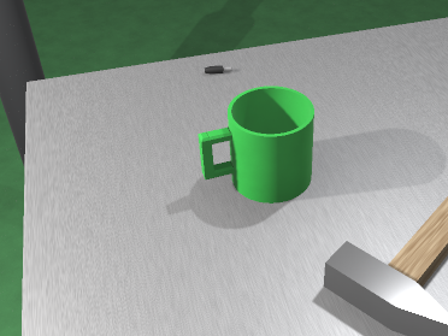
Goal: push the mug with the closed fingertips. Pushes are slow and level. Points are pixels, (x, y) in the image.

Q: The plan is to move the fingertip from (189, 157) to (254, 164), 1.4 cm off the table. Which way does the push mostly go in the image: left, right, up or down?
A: right

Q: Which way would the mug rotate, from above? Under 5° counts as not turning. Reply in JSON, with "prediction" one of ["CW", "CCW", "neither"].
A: {"prediction": "neither"}
